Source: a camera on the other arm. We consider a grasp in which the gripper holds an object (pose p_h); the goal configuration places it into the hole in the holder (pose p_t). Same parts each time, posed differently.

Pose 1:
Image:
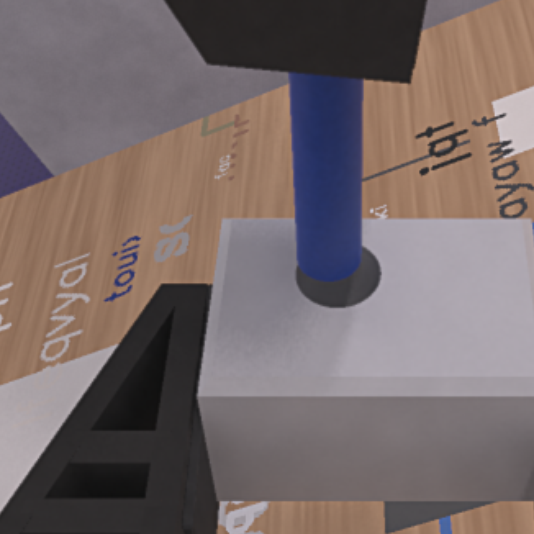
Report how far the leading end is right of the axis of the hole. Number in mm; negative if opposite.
-0.8
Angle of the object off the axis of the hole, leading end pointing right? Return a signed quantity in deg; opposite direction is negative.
-1
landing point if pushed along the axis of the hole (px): [329, 262]
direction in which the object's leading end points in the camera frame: [-0.02, 0.77, 0.64]

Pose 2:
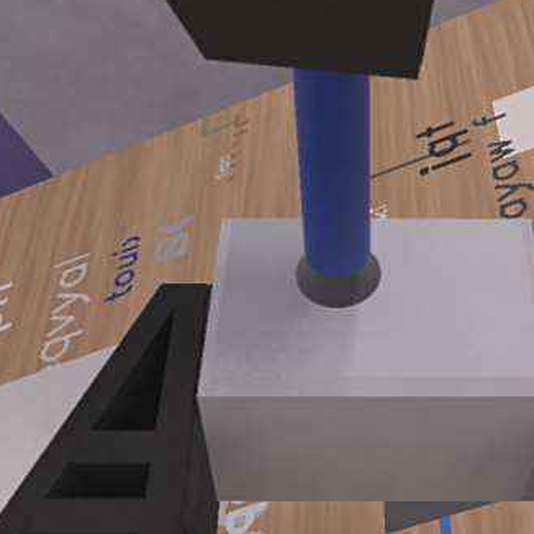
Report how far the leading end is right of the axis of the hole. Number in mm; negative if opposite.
0.0
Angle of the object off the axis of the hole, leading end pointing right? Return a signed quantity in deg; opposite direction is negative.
0
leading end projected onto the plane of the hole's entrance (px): [338, 273]
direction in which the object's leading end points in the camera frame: [0.00, 0.75, 0.66]

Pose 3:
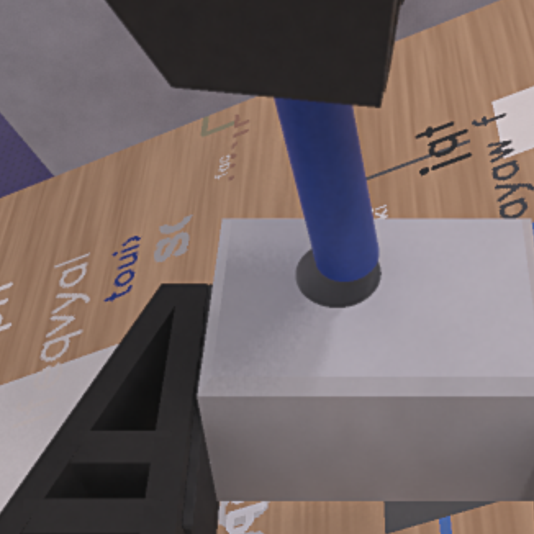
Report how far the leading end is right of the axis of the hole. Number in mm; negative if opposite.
0.9
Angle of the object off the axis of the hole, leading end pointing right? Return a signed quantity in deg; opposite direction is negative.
7
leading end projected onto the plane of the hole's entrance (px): [348, 263]
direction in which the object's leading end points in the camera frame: [0.11, 0.71, 0.69]

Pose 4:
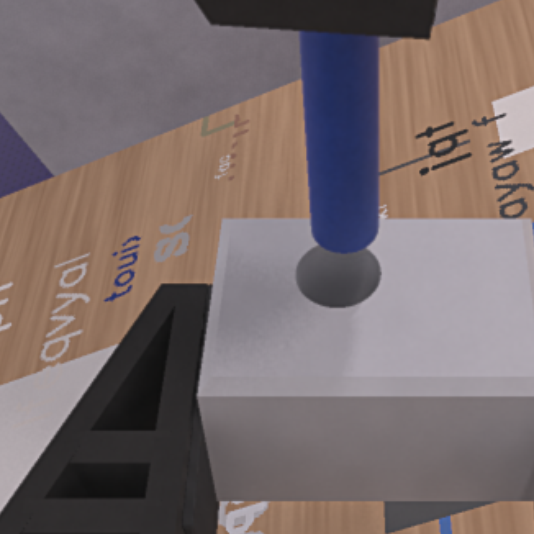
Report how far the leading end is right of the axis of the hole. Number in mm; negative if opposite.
0.7
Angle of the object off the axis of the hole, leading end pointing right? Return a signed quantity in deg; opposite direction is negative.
0
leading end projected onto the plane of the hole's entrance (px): [346, 274]
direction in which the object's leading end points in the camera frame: [0.00, 0.75, 0.66]

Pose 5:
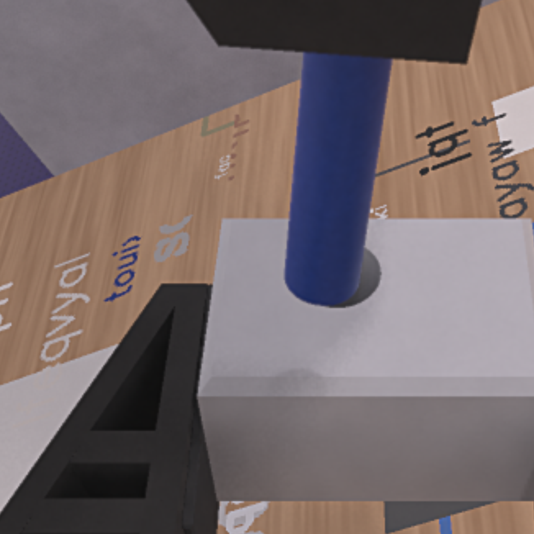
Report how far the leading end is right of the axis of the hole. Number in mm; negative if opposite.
-1.5
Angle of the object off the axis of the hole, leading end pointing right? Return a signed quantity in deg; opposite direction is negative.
-7
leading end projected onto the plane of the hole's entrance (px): [325, 359]
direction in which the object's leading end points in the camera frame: [-0.11, 0.78, 0.62]

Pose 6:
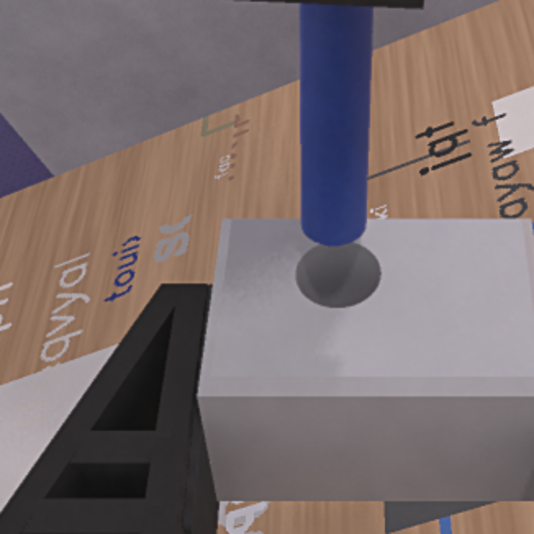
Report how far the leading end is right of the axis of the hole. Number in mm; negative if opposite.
-0.3
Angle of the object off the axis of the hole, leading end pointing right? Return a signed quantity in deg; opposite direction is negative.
-2
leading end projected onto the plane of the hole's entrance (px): [334, 253]
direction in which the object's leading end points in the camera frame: [-0.03, 0.83, 0.56]

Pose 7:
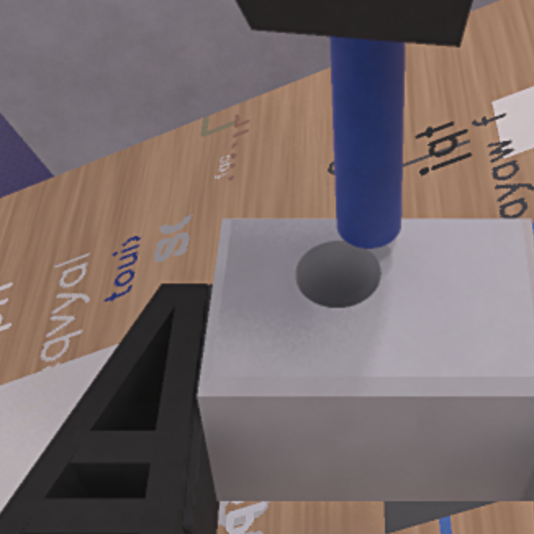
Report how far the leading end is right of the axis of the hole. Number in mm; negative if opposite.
2.9
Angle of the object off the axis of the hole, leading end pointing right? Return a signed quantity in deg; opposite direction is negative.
0
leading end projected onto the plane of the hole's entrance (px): [369, 249]
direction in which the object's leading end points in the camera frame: [0.00, 0.75, 0.66]
